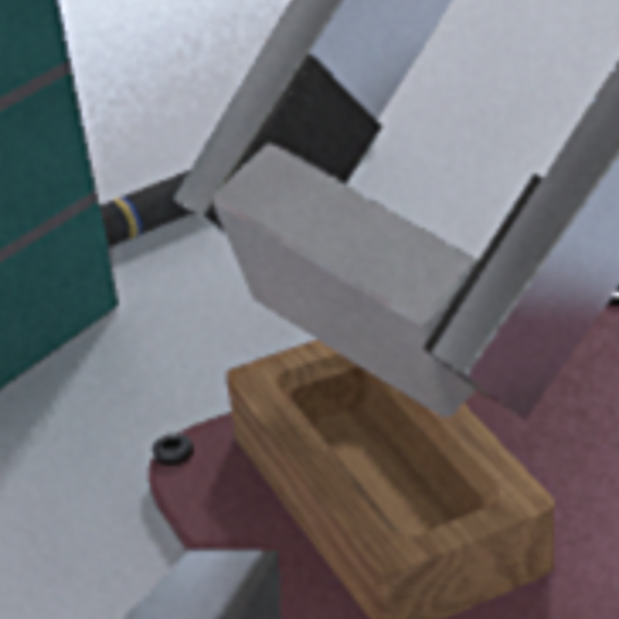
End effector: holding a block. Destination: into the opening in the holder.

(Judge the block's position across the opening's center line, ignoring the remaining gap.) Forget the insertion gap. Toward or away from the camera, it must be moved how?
Toward the camera
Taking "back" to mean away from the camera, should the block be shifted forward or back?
forward
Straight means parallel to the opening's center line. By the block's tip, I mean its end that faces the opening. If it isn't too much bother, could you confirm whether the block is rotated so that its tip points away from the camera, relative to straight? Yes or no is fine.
Yes
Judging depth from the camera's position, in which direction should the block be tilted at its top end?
Away from the camera's position
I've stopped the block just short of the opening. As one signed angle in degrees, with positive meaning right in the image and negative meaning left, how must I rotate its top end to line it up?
8°
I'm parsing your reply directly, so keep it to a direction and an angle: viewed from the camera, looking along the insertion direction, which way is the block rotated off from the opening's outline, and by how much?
counterclockwise 20°
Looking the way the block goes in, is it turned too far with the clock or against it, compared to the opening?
Against it
